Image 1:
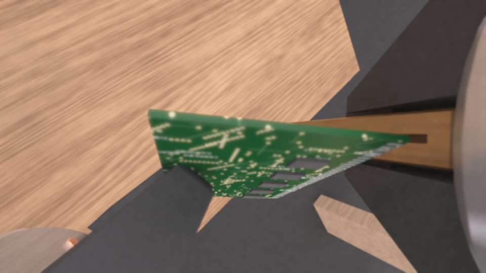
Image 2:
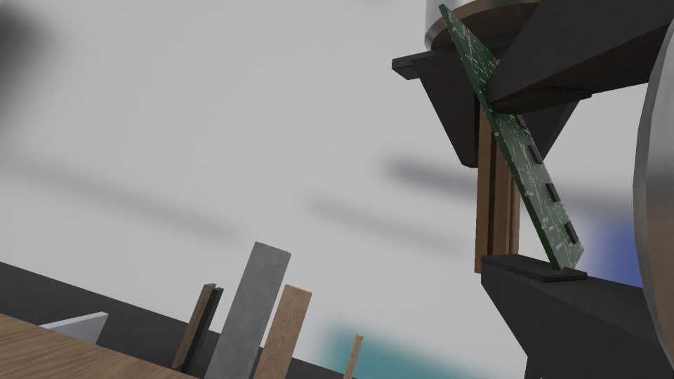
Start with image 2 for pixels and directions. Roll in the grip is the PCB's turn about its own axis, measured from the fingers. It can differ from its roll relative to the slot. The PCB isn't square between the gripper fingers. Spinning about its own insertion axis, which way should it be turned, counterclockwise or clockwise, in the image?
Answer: clockwise
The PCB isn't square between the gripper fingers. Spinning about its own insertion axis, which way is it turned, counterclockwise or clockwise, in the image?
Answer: counterclockwise
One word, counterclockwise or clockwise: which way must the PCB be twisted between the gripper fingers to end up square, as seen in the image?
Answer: clockwise
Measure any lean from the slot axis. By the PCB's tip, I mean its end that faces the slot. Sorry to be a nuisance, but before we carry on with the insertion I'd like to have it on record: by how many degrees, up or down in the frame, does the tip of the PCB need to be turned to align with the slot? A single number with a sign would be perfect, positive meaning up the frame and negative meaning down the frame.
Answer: -2°
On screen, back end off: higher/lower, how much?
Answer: Lower, 2°
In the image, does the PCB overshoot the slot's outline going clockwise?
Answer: No.
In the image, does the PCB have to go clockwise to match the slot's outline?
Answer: Yes.
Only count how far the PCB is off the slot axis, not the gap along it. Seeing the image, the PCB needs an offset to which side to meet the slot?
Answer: The left
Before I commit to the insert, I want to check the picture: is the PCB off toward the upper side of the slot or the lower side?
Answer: It's off toward the upper side in the picture.
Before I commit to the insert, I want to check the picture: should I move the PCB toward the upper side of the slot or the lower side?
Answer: Move it toward the lower side in the picture.
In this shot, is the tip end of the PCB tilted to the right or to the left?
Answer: It's tilted to the right.
